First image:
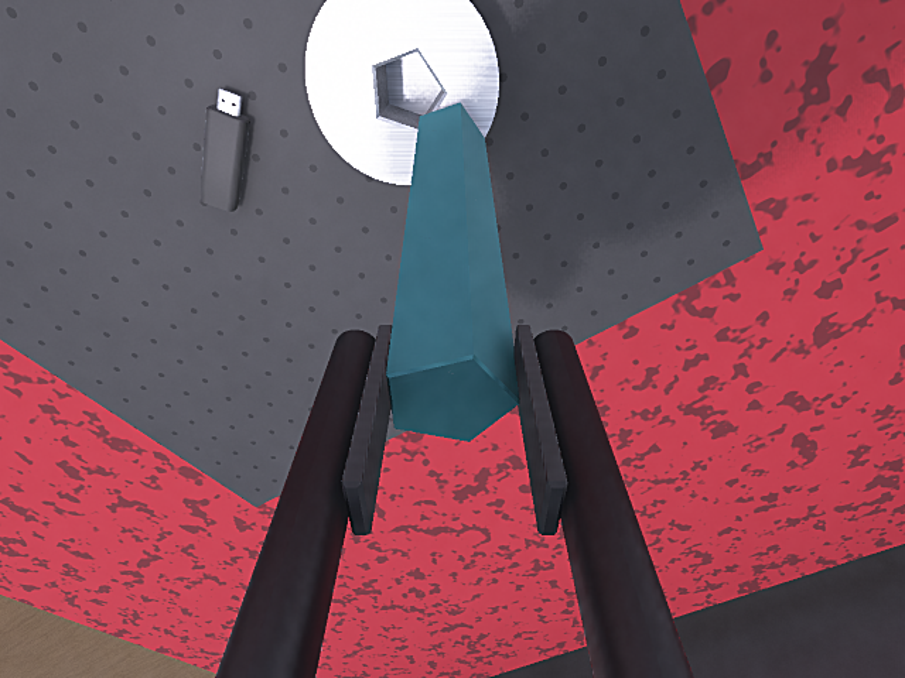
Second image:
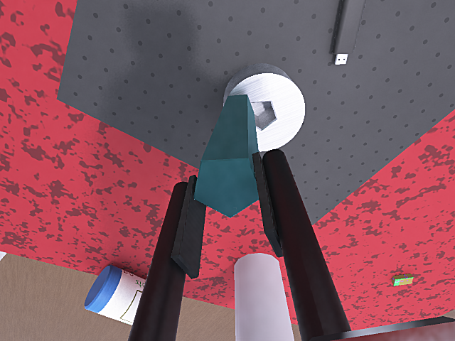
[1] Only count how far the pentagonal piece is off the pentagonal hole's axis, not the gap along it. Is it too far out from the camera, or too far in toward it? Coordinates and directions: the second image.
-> Too far in toward the camera, 9.7 mm.

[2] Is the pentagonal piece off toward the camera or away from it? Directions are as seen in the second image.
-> toward

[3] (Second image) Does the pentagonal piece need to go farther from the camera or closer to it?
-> Farther from the camera, by 9.7 mm.

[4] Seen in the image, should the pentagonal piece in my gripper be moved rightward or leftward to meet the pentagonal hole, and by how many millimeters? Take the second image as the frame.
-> Rightward, 14.2 mm

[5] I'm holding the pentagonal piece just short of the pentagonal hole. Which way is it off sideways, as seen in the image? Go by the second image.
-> Left.

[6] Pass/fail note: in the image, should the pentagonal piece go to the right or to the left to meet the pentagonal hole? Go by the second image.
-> To the right

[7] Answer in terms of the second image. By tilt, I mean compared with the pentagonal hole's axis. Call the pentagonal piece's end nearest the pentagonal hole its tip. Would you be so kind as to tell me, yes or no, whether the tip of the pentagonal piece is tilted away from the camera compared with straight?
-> Yes

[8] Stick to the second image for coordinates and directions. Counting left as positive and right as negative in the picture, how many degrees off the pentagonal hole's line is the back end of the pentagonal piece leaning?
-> 2°

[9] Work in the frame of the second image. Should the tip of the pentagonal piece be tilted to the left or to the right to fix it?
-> The tip should be tilted to the left.
